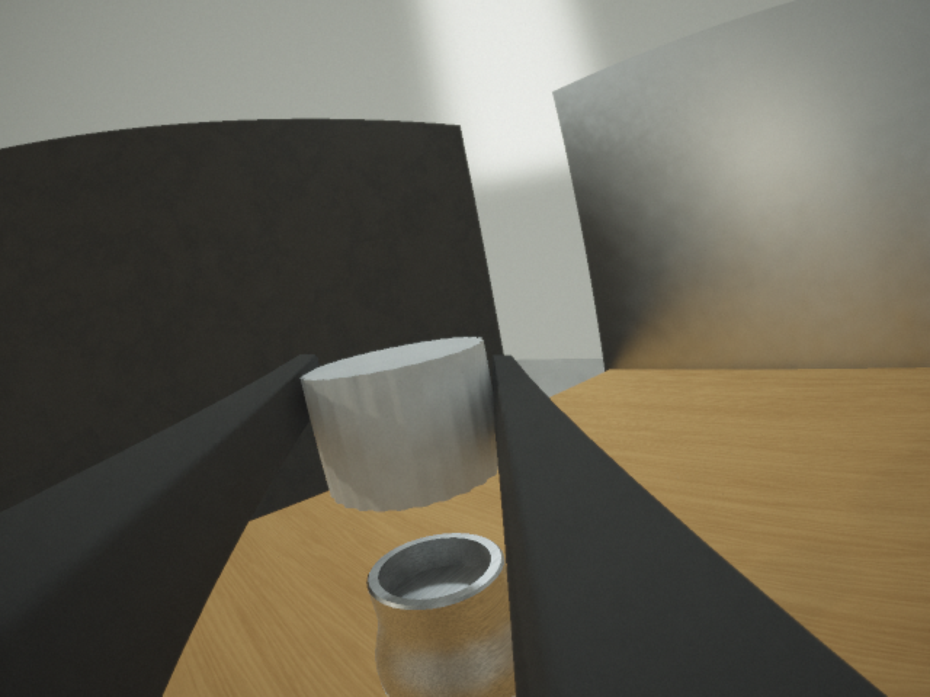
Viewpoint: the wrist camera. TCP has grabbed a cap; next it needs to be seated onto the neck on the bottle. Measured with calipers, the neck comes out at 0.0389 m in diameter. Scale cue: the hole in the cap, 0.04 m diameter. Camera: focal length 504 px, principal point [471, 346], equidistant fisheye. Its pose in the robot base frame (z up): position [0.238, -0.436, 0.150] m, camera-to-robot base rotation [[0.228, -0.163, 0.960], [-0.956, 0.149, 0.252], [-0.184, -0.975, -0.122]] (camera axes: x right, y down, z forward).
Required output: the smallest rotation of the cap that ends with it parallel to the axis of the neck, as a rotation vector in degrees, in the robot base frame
[0, 0, 0]
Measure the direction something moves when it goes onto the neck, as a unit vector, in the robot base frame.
[0.00, 0.00, -1.00]
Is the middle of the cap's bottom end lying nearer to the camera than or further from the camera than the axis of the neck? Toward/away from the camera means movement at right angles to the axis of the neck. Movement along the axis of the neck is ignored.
Nearer
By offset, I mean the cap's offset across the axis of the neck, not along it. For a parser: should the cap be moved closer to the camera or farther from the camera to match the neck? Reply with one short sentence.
It should be moved farther from the camera.
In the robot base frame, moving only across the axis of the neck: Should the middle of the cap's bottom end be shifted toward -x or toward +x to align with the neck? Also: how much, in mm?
1 mm +x
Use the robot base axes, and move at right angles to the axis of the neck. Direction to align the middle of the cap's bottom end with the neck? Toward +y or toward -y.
+y
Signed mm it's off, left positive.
-2 mm
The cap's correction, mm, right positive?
-2 mm
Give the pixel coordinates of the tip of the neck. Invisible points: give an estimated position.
[434, 565]
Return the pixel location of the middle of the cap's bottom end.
[416, 472]
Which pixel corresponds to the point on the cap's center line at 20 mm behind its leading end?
[399, 396]
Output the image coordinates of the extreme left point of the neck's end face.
[368, 579]
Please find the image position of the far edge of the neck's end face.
[426, 536]
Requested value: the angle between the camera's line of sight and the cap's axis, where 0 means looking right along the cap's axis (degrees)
70
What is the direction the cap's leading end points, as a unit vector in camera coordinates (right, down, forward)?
[0.18, 0.98, 0.12]
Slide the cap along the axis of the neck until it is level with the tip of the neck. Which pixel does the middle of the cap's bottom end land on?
[440, 566]
